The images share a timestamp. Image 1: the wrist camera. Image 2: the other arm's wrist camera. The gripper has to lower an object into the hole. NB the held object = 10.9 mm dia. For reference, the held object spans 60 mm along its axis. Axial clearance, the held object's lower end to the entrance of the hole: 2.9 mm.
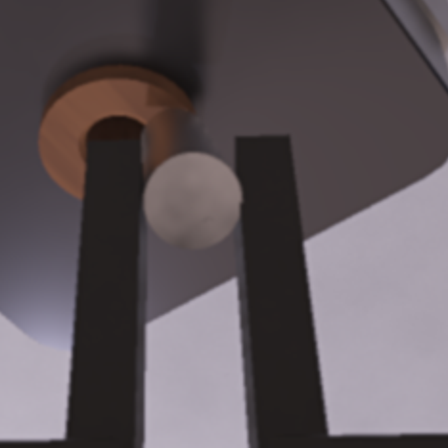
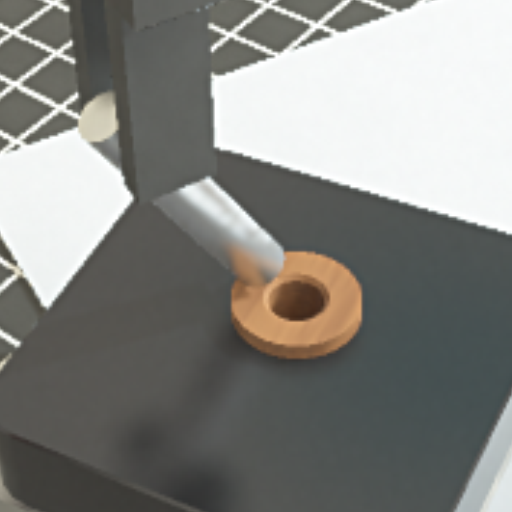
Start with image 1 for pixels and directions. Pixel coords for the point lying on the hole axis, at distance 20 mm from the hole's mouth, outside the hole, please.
[115, 226]
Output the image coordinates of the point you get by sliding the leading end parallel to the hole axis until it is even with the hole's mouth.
[174, 130]
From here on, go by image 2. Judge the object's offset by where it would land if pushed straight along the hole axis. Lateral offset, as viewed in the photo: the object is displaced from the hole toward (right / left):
Left
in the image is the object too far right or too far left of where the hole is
too far left
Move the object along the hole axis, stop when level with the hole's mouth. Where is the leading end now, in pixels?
[261, 274]
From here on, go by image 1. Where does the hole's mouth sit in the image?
[118, 146]
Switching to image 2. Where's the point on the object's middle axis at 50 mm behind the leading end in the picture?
[130, 143]
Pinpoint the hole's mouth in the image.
[296, 297]
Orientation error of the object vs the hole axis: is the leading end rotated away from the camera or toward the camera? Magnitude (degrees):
Away, 14 degrees
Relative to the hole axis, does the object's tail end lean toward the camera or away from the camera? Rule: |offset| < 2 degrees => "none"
Toward
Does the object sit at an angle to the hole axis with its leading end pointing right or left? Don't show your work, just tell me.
Right
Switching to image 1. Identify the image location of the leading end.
[174, 141]
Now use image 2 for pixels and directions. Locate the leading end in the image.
[260, 264]
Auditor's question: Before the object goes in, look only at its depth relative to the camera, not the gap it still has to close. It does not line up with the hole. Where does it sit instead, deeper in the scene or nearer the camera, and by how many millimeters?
Deeper in the scene, 7 mm
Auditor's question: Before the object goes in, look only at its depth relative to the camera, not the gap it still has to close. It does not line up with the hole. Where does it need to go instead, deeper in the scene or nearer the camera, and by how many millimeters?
Nearer the camera, 7 mm
